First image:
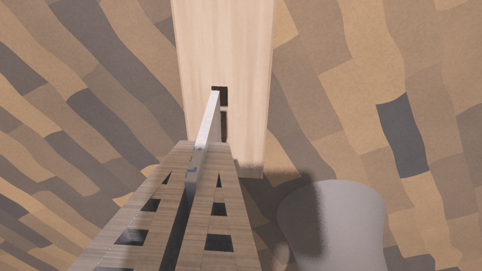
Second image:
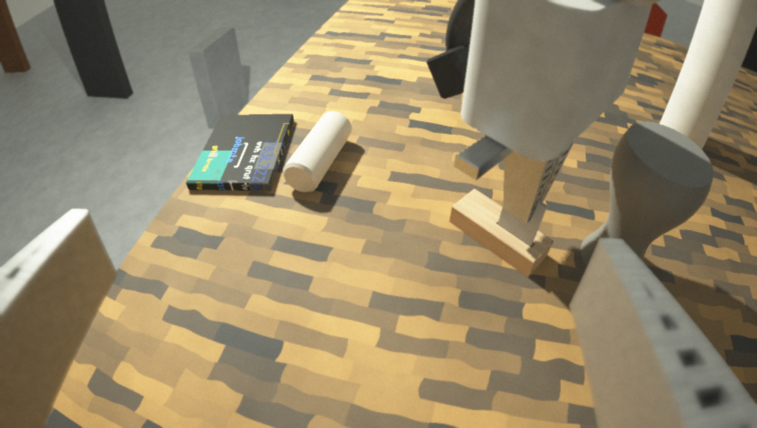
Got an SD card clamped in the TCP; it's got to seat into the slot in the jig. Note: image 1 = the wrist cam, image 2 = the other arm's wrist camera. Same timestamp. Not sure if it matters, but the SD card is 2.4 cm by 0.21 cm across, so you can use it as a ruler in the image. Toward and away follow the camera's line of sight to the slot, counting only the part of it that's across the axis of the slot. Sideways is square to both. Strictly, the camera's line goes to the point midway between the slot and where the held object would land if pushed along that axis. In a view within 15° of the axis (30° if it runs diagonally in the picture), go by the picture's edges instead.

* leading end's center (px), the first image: [217, 127]
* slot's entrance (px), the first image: [220, 127]
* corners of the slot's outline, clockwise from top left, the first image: [211, 85], [227, 86], [229, 162], [215, 161]
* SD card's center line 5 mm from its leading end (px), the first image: [214, 138]
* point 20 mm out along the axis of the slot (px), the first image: [210, 179]
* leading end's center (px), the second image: [514, 234]
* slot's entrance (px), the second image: [515, 233]
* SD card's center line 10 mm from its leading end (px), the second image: [518, 222]
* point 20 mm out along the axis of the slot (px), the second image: [523, 209]
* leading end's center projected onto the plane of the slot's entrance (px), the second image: [514, 234]
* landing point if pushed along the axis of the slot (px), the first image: [217, 127]
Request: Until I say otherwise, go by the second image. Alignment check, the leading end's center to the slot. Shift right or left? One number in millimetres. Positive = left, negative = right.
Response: 0
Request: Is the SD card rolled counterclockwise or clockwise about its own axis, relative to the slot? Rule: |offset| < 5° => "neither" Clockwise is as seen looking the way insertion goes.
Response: neither
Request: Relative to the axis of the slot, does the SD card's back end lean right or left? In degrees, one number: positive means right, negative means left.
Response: 0
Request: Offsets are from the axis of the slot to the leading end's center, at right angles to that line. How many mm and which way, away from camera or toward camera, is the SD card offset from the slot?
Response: 1 mm toward the camera.
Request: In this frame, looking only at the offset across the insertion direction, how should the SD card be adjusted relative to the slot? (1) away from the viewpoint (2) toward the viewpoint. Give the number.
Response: 1
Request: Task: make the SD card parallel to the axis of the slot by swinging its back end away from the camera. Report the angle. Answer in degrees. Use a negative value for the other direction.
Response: 0
